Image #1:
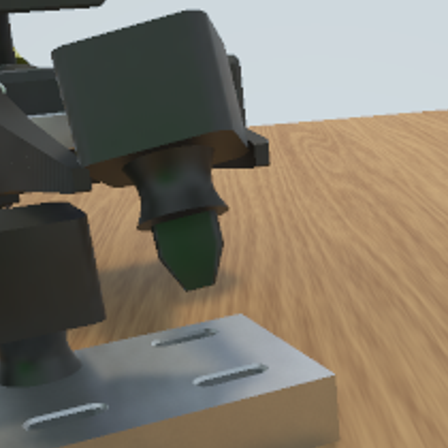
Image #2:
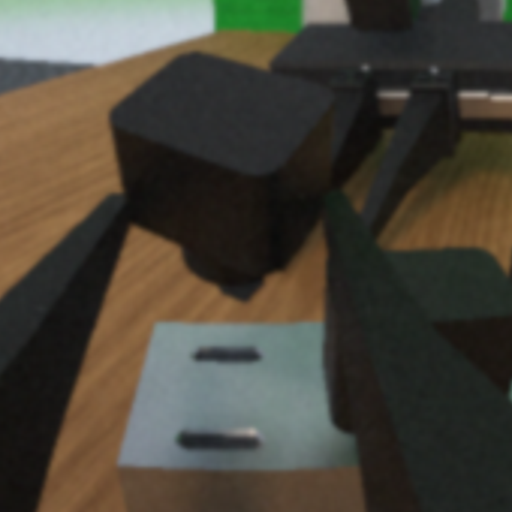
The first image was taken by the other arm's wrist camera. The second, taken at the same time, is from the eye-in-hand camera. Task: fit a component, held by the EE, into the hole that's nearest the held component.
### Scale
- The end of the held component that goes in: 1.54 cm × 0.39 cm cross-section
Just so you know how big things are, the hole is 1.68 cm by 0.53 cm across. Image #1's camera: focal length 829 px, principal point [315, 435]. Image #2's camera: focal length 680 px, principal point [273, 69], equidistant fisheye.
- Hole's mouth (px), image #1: [230, 374]
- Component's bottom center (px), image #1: [200, 288]
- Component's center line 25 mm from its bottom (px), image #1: [173, 177]
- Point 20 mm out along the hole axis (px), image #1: [220, 291]
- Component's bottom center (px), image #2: [234, 295]
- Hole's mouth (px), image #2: [227, 354]
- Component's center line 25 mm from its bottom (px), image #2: [229, 217]
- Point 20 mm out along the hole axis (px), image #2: [224, 284]
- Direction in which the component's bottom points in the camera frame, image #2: [0.01, 0.85, 0.53]
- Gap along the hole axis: 20.0 mm
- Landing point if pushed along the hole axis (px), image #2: [237, 367]
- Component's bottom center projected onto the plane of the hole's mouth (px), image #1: [211, 370]
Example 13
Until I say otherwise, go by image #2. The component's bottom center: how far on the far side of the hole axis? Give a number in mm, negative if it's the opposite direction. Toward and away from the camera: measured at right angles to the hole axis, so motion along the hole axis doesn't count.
-5.7
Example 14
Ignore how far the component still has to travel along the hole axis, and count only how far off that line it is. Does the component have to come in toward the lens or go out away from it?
out
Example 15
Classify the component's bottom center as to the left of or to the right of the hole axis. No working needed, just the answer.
Right
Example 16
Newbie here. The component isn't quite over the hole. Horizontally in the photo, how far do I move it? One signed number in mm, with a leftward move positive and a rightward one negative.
+2.3 mm
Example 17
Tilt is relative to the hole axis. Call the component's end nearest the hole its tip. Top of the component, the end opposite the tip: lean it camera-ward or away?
Away
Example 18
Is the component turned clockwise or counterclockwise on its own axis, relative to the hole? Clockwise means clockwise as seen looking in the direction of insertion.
Clockwise
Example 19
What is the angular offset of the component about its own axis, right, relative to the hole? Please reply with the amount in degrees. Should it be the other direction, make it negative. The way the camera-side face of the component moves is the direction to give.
-29.0
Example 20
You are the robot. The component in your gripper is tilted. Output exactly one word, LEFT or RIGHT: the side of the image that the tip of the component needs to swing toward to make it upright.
LEFT
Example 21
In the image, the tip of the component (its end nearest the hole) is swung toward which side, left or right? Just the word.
right
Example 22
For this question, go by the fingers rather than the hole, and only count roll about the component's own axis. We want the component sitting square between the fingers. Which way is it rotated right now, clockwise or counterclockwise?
Right now it's rotated clockwise, by 29.0°.
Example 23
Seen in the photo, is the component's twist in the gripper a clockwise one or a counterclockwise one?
It's a clockwise twist.
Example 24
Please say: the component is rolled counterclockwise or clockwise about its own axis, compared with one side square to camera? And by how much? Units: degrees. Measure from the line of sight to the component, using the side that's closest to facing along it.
Clockwise, 33.7°
